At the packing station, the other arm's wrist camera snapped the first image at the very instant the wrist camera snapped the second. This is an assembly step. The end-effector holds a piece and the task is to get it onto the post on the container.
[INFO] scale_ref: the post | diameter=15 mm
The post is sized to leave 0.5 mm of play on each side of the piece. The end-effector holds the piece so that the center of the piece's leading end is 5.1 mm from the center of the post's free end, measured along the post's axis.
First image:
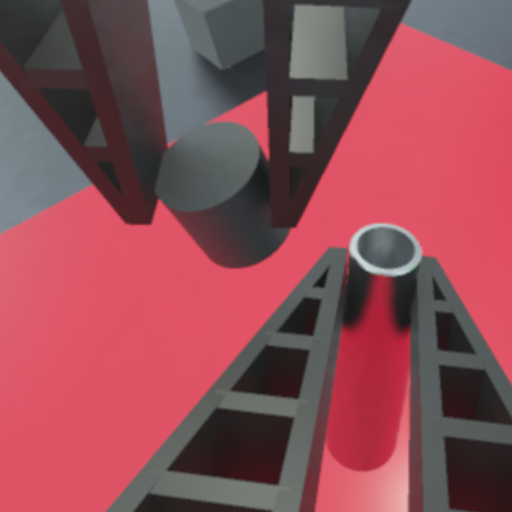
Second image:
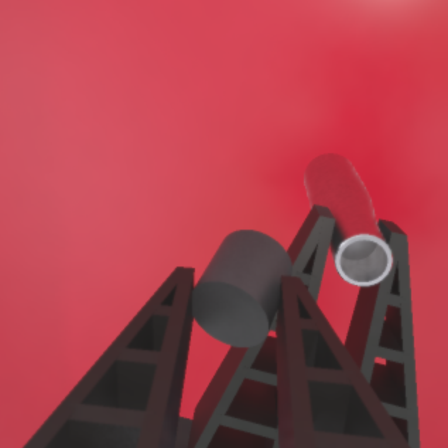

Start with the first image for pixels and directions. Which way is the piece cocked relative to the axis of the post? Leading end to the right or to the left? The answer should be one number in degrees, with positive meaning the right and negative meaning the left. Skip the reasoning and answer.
17.0
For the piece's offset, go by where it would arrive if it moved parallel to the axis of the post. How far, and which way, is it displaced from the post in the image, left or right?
28.5 mm left
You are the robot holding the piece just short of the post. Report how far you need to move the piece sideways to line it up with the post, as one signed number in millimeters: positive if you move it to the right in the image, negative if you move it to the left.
+28.5 mm
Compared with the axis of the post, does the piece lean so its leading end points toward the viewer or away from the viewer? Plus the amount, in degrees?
away, 15.6°
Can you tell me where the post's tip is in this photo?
(385, 247)
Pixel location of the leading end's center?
(247, 224)
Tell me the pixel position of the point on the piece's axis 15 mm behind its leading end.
(218, 181)
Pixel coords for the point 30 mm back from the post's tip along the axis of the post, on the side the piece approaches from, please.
(401, 126)
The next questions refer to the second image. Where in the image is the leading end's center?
(255, 260)
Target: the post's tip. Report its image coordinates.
(363, 261)
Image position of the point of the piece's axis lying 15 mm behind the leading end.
(235, 298)
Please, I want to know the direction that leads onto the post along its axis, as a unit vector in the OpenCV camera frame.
[0.12, -0.26, 0.96]
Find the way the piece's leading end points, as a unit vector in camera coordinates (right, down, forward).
[0.42, -0.46, 0.79]
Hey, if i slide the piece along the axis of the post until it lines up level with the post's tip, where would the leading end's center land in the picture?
(255, 251)
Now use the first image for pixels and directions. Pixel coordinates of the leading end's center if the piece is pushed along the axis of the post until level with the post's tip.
(248, 243)
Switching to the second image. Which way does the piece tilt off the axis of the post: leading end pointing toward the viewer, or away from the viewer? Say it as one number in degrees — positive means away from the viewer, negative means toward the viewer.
-9.8
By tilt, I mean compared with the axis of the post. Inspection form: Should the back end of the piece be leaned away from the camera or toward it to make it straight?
The back end should be leaned 9.8° toward the camera.
